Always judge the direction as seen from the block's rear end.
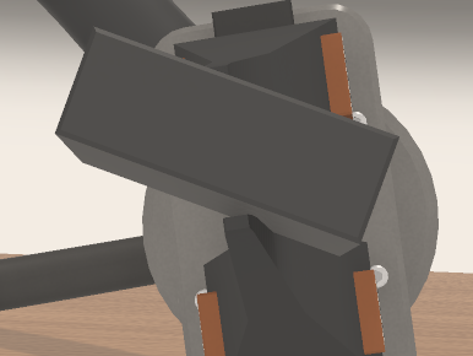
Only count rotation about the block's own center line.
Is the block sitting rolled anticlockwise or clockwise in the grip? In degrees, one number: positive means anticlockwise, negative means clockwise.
28

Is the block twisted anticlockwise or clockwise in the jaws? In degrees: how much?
28° anticlockwise
